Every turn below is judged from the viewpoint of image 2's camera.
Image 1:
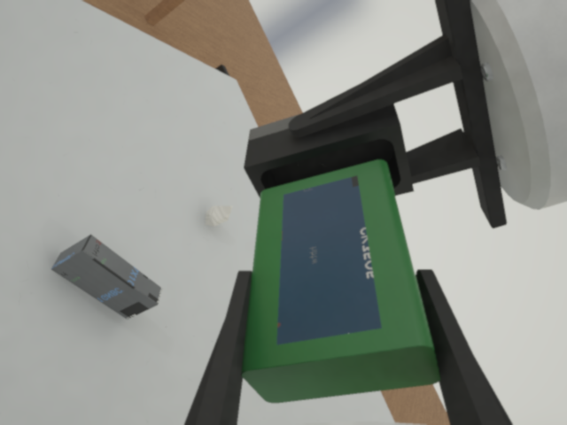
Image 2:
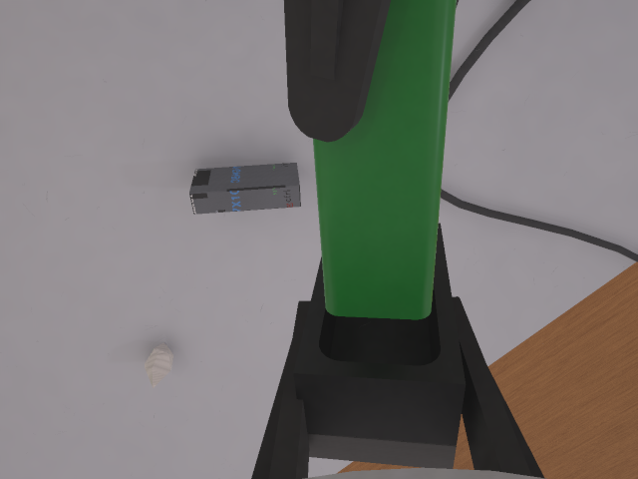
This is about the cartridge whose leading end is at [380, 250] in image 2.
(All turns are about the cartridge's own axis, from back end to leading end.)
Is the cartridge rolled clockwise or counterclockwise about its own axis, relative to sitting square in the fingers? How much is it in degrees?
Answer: 17° counterclockwise
